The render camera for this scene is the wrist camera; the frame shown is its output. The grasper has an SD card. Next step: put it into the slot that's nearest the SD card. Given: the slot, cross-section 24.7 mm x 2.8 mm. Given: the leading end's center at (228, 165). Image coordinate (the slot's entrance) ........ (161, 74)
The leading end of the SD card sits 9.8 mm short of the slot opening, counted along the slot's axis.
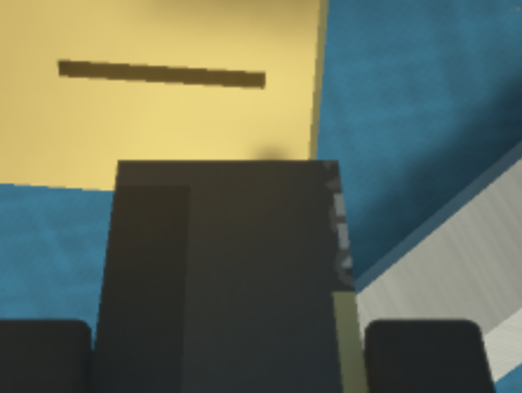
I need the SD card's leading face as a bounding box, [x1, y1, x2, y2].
[117, 158, 338, 172]
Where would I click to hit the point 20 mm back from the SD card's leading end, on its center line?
(228, 361)
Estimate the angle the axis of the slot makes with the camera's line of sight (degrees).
50.1°
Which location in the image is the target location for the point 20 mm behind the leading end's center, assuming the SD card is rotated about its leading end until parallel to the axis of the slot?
(213, 369)
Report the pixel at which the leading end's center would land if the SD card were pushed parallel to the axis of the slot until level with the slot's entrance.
(233, 90)
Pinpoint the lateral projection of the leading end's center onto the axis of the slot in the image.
(149, 149)
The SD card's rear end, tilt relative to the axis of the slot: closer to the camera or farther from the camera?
closer
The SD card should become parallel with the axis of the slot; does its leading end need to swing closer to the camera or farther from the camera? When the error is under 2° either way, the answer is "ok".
closer
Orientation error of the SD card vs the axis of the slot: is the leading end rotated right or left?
left
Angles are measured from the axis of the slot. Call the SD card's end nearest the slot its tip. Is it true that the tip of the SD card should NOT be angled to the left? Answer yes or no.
yes
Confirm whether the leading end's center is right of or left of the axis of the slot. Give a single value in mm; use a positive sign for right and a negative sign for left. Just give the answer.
9
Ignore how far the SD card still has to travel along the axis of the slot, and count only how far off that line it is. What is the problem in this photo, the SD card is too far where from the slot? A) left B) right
B
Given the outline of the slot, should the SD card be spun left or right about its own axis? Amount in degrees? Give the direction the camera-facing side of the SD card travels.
right, 0.6°
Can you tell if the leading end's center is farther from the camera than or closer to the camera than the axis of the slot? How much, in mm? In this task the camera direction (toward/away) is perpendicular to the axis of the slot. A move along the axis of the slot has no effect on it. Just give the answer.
farther, 1 mm
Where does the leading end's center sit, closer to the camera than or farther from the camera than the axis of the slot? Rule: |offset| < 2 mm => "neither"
neither
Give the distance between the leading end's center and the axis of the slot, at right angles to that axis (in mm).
9 mm
